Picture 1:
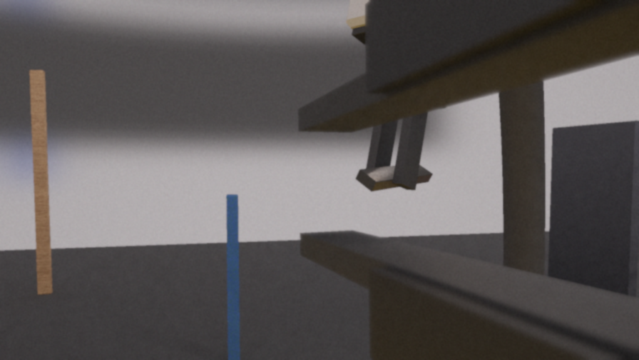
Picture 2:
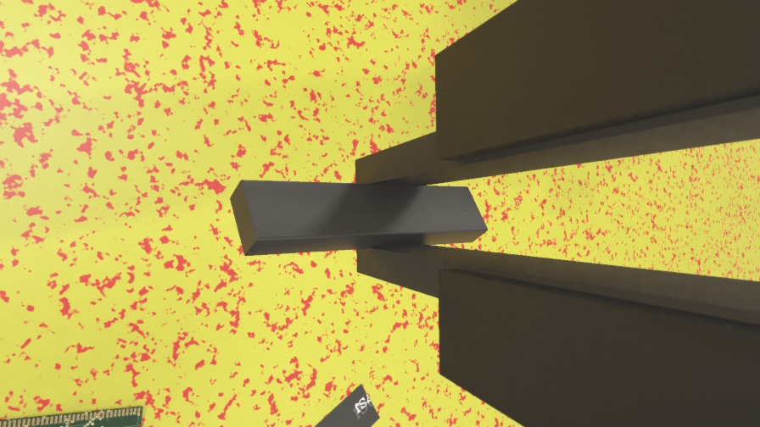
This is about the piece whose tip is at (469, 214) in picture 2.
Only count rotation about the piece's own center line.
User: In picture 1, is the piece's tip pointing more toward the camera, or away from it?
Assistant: toward
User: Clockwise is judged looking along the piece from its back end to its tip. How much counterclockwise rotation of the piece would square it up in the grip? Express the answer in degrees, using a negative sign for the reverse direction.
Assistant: -31
